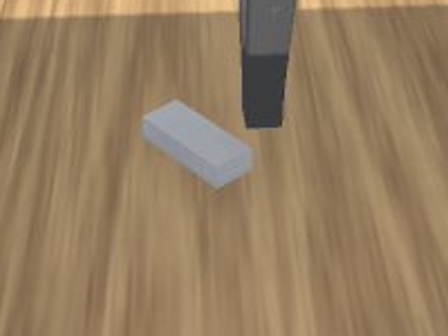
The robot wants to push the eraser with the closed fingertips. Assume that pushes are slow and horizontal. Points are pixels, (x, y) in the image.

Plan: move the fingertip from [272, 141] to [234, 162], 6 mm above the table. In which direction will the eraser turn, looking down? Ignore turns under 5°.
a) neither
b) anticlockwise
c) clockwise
c
